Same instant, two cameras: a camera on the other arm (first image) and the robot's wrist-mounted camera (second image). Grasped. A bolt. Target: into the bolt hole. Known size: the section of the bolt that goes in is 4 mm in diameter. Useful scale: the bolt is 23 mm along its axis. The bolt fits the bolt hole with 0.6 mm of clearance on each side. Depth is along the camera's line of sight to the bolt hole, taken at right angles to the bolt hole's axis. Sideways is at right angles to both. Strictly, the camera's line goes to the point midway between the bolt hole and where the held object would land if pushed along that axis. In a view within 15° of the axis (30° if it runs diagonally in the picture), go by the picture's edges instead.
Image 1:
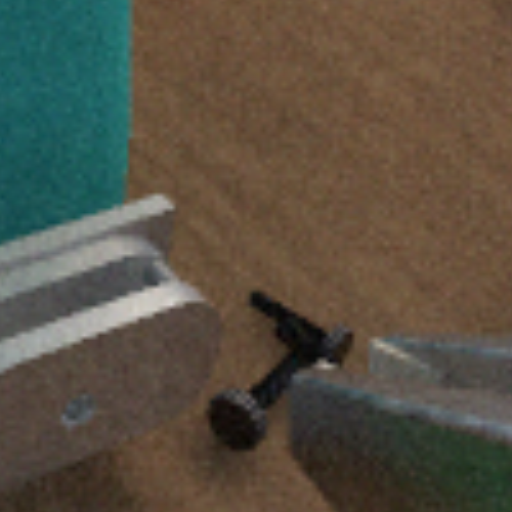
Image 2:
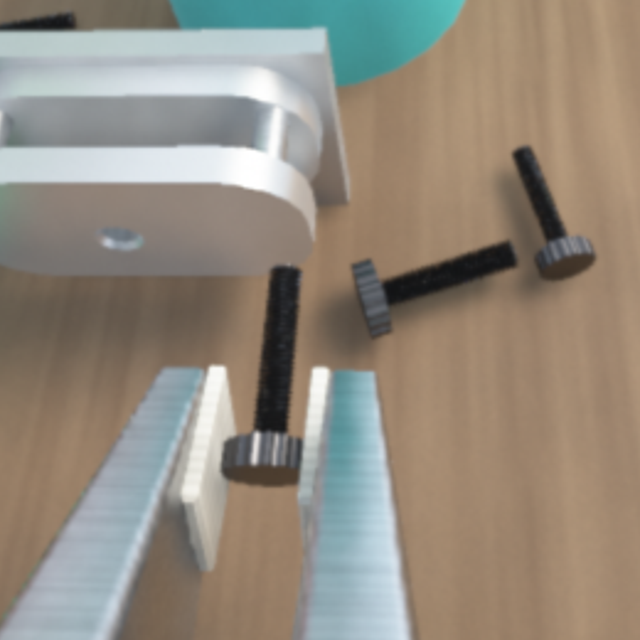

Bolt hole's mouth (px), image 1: [80, 410]
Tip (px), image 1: [282, 325]
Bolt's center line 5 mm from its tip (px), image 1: [302, 345]
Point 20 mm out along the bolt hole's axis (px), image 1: [149, 494]
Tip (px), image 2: [286, 270]
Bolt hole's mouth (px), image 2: [119, 238]
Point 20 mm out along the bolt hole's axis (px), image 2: [87, 378]
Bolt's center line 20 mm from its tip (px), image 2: [268, 448]
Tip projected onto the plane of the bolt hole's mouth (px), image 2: [295, 175]
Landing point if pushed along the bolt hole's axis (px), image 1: [232, 277]
